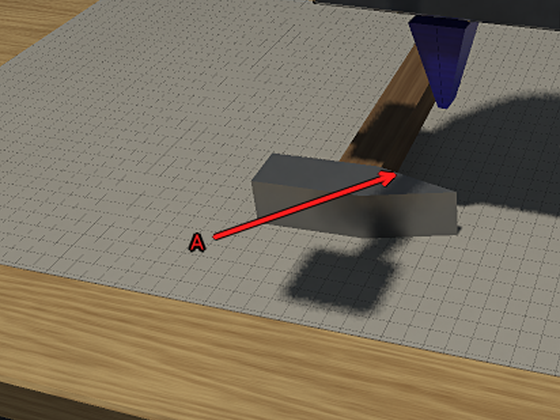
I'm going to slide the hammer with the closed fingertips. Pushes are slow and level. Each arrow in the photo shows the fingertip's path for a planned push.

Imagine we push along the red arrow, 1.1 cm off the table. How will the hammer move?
It slides, and turns clockwise by about 25° (seen from above).
